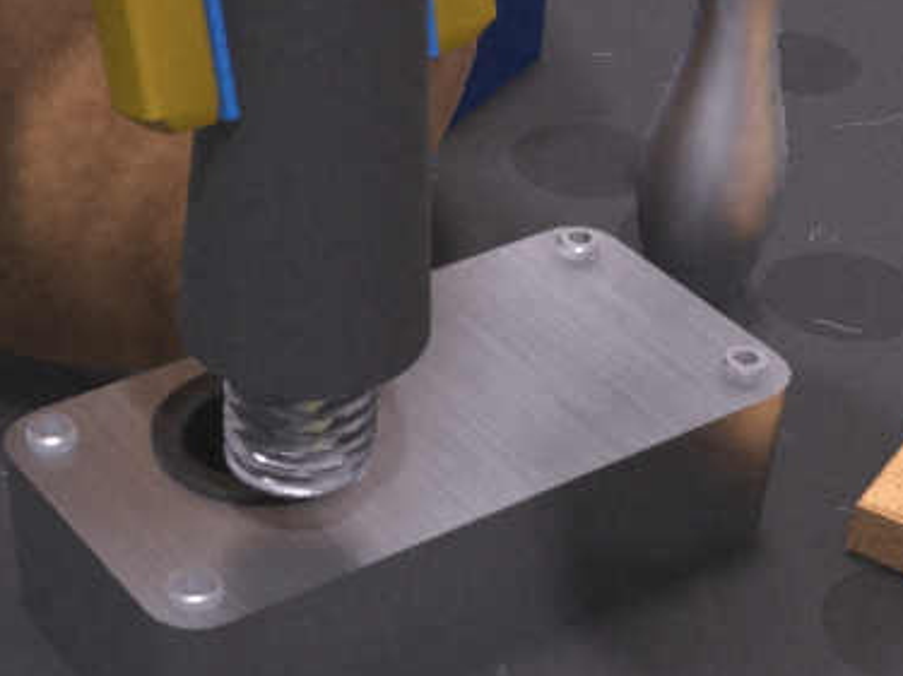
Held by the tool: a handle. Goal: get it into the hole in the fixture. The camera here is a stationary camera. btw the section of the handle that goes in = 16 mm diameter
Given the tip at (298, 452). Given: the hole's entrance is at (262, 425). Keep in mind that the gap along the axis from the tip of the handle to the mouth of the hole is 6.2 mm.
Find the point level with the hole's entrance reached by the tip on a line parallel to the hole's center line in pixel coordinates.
(298, 498)
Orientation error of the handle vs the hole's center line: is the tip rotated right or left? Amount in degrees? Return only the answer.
1° left
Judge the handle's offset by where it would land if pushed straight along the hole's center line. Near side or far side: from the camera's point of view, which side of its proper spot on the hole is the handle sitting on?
Near side
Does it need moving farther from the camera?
Yes.
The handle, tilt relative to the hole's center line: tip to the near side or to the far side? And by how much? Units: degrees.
2° to the far side
